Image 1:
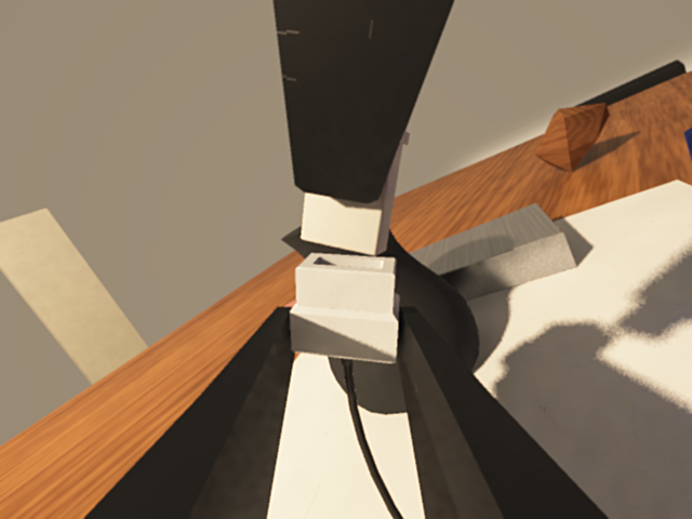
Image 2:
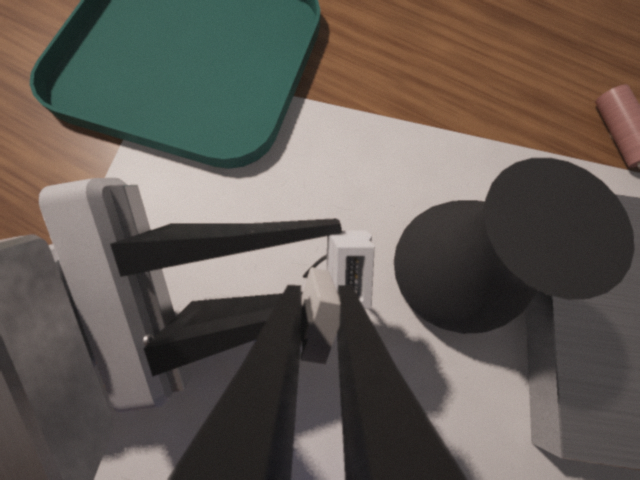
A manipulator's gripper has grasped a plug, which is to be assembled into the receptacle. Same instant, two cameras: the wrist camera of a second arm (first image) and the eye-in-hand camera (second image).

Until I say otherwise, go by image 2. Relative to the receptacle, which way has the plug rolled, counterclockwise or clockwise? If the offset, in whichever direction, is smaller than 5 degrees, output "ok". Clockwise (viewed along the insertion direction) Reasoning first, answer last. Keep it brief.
Across its leading end, its midline runs from (303, 289) to (322, 293)
Matched to the receptacle, that would run from (303, 292) to (322, 291)
So it's rolled about 15° clockwise
So: Clockwise
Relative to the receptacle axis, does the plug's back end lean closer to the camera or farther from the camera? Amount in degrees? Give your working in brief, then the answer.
If it were straight, the plug would be seen about 22° from end-on
It's seen about 29° from end-on
Its back end leans 29 - 22 = 7° farther from the camera, so its leading end points closer to the camera
So: 7 degrees farther
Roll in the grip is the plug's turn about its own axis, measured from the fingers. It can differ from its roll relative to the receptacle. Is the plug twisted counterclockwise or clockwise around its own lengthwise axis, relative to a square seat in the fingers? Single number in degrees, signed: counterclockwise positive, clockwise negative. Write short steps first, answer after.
Across its leading end, its midline runs from (303, 289) to (322, 293)
Square in the fingers, that would run from (303, 292) to (322, 291)
So it's rolled about 16° clockwise
So: -16
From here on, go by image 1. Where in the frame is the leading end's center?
(342, 245)
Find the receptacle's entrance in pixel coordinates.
(348, 262)
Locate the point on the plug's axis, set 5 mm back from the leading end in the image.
(346, 221)
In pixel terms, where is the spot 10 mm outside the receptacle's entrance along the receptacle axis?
(349, 224)
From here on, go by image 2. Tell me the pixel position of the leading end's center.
(313, 291)
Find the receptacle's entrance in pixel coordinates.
(354, 278)
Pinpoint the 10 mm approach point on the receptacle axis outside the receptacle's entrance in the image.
(360, 289)
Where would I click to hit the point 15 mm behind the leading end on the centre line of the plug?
(319, 316)
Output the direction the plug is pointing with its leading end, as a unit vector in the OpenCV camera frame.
[-0.13, -0.32, 0.94]
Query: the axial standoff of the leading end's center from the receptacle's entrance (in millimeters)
8.5
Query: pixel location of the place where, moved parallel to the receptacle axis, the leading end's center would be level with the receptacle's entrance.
(312, 282)
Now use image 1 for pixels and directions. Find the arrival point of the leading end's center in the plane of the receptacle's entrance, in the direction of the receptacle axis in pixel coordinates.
(342, 283)
